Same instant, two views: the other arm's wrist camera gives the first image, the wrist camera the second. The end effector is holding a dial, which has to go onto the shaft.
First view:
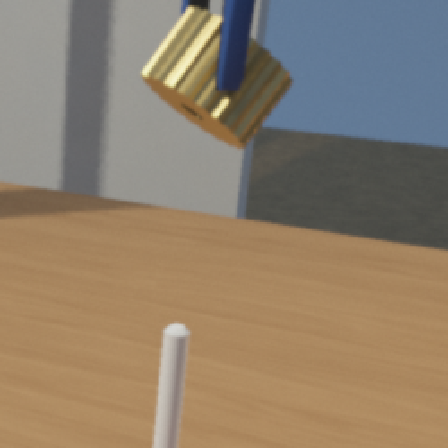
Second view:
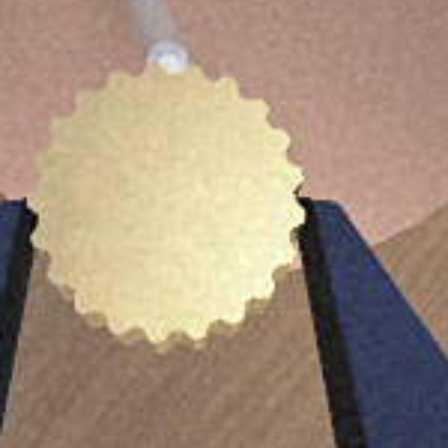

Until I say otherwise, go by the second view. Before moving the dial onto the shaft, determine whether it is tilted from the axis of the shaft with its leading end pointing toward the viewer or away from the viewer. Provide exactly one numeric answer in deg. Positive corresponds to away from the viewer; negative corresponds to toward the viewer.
36.6
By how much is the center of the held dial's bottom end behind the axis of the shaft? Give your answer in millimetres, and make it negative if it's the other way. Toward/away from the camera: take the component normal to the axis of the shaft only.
-2.0
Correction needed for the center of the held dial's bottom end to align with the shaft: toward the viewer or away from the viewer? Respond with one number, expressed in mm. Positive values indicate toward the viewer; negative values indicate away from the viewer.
-2.0
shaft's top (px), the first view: [177, 325]
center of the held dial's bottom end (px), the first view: [191, 111]
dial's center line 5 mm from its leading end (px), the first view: [206, 91]
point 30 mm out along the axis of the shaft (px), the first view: [190, 190]
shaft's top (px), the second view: [168, 64]
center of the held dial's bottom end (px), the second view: [169, 222]
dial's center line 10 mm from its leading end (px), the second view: [166, 207]
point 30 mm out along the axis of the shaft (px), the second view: [203, 160]
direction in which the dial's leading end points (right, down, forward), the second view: [0.02, 0.35, 0.94]
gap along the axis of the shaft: 45.1 mm
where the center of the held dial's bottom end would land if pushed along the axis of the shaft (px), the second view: [123, 65]
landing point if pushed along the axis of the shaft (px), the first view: [172, 316]
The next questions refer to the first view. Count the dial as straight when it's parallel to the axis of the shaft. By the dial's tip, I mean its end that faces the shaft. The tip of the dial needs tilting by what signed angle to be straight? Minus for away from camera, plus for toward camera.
-18.9°
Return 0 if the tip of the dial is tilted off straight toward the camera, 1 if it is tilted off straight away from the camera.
0
